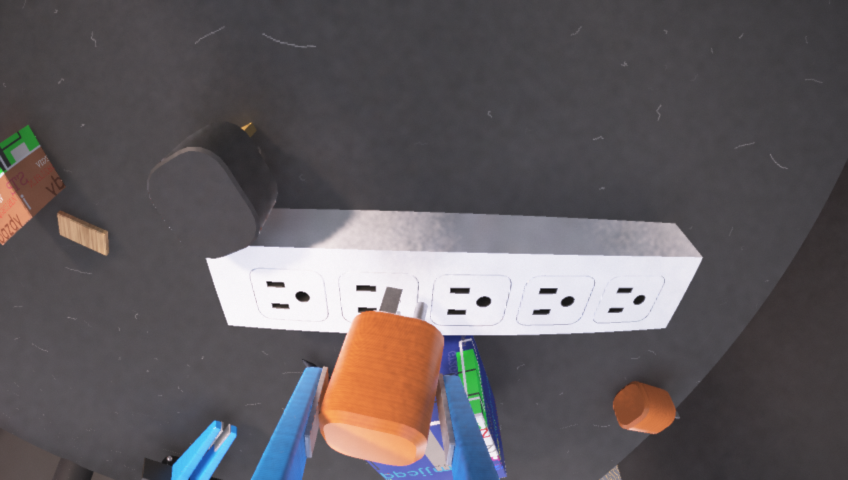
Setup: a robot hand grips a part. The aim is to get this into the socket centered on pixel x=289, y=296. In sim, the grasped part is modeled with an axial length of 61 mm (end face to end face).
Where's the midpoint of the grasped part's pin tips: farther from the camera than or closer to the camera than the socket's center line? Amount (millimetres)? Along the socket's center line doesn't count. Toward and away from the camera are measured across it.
18.7 mm closer
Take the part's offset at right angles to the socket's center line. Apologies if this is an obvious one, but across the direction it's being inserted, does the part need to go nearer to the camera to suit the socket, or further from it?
further
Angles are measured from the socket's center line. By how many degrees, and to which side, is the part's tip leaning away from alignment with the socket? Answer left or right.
9.6 degrees, right
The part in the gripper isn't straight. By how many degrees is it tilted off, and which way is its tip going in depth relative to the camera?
5.2°, tip toward the camera
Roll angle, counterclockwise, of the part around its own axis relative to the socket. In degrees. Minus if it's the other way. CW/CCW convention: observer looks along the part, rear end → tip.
-2.7
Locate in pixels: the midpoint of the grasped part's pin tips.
(407, 302)
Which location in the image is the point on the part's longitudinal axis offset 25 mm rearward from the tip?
(393, 353)
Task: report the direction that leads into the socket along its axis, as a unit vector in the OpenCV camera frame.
[-0.03, -0.58, 0.81]
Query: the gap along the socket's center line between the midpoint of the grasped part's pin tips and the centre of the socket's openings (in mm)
10.6
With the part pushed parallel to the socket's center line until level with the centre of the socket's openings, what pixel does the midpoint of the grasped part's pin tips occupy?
(407, 284)
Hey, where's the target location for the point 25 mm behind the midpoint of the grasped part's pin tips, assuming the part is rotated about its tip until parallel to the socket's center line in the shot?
(406, 352)
